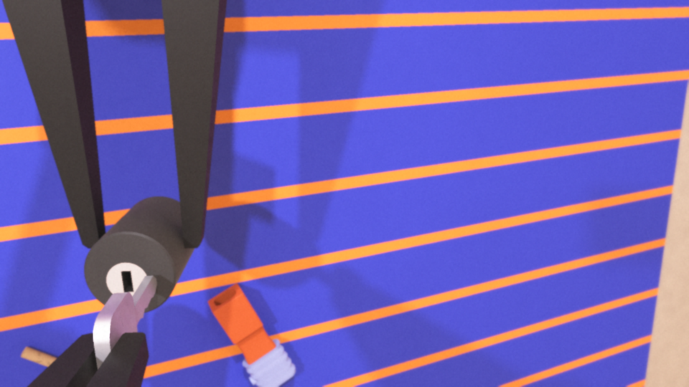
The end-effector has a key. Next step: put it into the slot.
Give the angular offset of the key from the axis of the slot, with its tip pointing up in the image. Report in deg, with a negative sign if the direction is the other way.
-1
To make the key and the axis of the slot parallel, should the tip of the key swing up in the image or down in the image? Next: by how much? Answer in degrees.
Up, 1°
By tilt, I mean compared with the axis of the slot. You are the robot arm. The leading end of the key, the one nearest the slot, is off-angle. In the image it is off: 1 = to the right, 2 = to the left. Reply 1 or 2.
2
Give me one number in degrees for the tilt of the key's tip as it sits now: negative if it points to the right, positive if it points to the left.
+2°
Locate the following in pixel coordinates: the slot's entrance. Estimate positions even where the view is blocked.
(127, 281)
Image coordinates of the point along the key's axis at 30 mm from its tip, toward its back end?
(124, 329)
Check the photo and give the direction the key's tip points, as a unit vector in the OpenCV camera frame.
[-0.09, -0.26, 0.96]
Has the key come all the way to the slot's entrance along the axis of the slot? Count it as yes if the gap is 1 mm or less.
Yes
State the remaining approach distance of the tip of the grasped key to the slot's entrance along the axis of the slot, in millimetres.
0 mm
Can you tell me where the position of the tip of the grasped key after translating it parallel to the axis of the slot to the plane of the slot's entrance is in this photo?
(152, 281)
